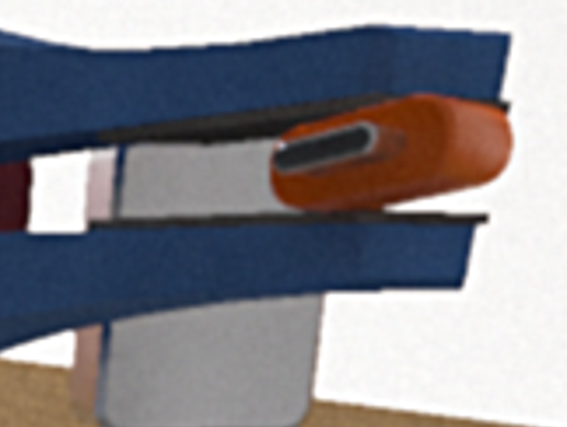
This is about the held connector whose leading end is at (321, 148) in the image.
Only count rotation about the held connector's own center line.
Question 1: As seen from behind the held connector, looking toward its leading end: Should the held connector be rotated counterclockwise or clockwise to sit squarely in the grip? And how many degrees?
Counterclockwise, 12 deg

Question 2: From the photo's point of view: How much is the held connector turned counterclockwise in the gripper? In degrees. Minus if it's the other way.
+12

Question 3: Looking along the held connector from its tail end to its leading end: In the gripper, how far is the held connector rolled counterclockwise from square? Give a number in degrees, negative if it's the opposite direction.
-12

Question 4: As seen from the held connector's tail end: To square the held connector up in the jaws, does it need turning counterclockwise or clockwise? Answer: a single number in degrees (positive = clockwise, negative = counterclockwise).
-12
